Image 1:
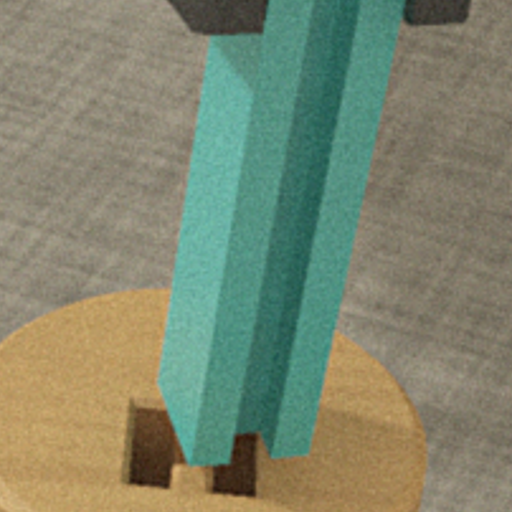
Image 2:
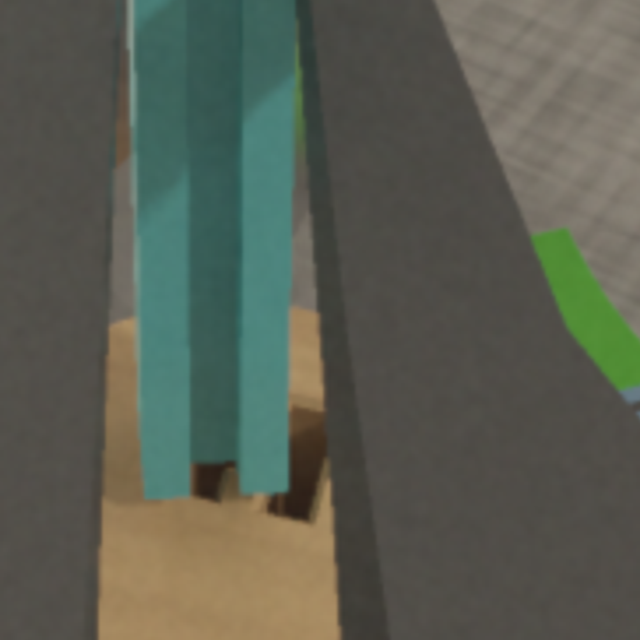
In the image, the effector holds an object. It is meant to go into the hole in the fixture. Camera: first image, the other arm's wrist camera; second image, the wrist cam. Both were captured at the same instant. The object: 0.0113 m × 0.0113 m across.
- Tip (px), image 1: (231, 418)
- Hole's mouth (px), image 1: (195, 446)
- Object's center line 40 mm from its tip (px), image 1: (296, 64)
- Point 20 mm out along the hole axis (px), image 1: (213, 269)
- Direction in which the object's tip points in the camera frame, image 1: [-0.06, 0.78, 0.62]
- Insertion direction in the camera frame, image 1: [-0.03, 0.83, 0.56]
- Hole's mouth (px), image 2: (254, 446)
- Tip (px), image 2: (210, 444)
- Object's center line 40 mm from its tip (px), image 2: (208, 23)
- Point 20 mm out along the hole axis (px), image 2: (262, 264)
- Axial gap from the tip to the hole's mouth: 2 mm
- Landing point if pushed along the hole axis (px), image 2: (209, 459)
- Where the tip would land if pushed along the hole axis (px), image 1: (230, 433)
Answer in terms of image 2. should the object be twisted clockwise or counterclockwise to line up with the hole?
clockwise
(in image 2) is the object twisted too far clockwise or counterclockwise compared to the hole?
counterclockwise
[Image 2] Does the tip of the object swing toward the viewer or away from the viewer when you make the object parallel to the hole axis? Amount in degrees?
Away, 5 degrees
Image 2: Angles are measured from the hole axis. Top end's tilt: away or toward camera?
away
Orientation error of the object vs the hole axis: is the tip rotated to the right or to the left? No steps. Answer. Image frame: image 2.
Right
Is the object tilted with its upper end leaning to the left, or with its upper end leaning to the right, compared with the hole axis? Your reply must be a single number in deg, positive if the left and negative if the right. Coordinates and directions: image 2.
2
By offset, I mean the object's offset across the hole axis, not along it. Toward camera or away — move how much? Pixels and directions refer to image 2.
2 mm away from the camera.
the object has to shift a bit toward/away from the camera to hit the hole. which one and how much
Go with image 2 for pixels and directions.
away, 2 mm
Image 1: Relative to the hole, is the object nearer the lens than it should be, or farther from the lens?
Farther
